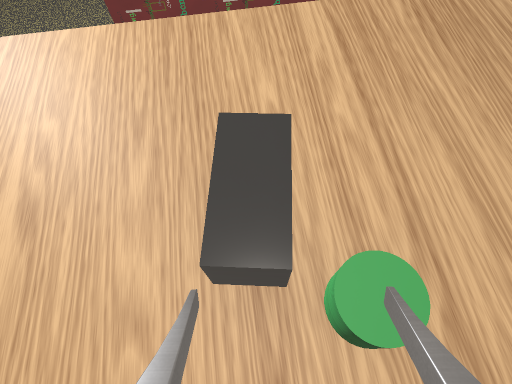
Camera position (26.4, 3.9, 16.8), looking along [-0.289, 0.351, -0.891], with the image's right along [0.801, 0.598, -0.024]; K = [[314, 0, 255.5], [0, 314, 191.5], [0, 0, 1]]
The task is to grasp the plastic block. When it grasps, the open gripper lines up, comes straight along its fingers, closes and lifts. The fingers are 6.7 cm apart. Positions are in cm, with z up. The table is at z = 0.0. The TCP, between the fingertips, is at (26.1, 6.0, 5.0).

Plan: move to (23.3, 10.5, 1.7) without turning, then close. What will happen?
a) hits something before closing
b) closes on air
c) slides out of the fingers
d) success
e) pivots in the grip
a

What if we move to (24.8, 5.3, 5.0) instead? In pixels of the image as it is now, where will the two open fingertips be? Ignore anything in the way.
(157, 289) and (341, 286)

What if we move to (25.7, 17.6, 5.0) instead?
(347, 95) and (484, 92)

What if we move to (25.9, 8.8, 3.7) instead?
(244, 243) and (399, 240)

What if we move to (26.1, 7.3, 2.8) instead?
(227, 279) and (381, 277)

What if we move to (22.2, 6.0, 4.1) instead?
(133, 243) and (291, 240)

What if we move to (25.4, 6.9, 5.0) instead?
(199, 265) and (378, 262)

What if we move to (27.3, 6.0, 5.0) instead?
(222, 317) and (415, 314)
